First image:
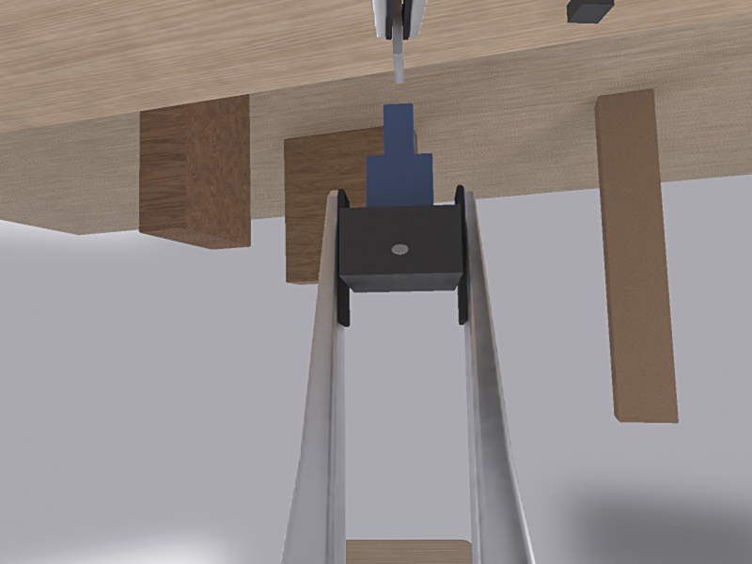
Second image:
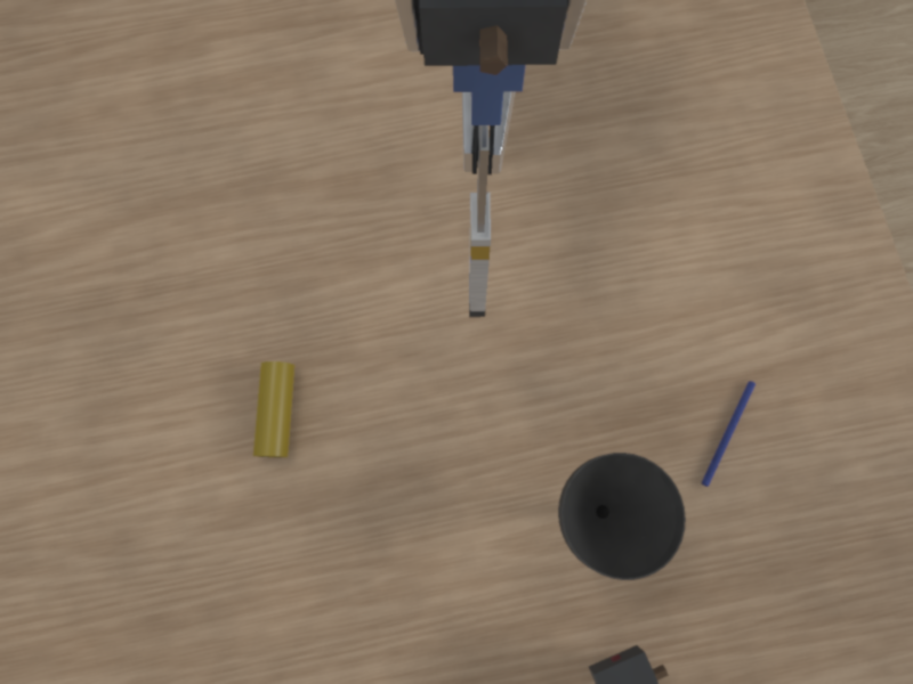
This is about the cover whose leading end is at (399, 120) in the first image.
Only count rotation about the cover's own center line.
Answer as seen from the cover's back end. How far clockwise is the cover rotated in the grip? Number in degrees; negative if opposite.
0
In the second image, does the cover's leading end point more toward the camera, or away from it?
away
